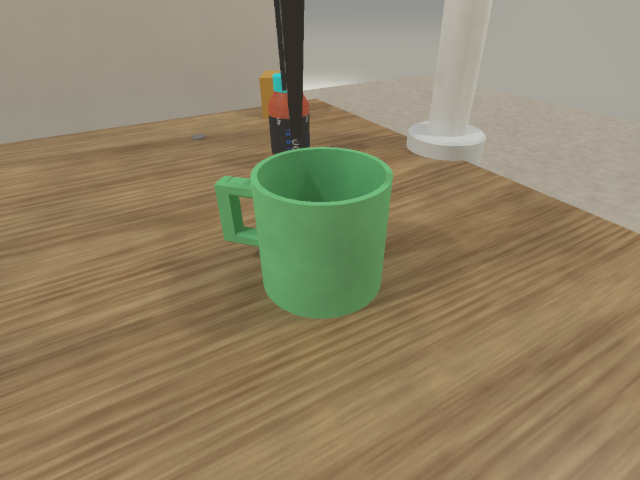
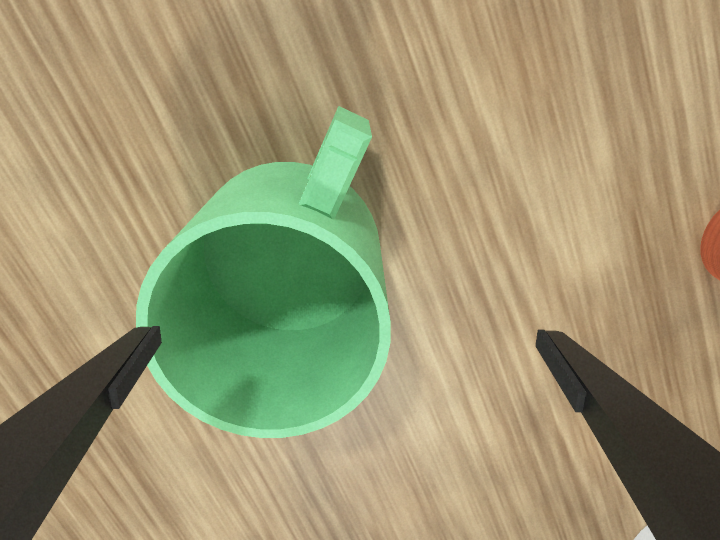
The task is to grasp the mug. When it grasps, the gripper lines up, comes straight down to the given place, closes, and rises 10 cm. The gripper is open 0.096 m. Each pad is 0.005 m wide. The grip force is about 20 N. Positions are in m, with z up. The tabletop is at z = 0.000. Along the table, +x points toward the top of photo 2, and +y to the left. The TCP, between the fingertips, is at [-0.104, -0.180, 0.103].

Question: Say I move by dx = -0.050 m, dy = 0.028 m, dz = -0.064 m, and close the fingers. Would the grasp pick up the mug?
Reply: No.

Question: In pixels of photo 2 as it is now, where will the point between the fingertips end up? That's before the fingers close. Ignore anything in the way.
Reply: [279, 371]

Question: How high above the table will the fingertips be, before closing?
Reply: 0.039 m
